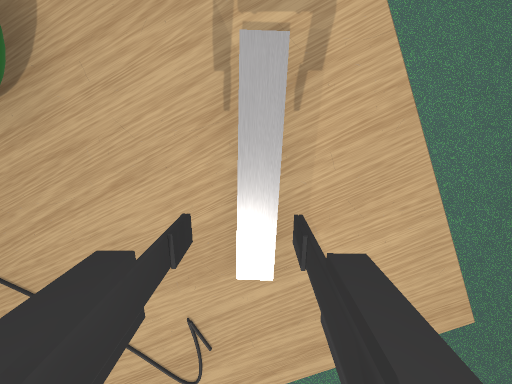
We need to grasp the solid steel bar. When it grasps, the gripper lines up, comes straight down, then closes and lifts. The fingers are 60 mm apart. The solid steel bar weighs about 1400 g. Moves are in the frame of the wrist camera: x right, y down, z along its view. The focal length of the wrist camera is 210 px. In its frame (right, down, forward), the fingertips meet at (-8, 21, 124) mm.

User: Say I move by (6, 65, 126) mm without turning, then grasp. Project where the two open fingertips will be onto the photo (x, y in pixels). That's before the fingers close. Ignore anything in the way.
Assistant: (228, 264) and (279, 265)

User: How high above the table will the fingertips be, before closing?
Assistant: 9 mm

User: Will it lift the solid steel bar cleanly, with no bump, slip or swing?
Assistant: No
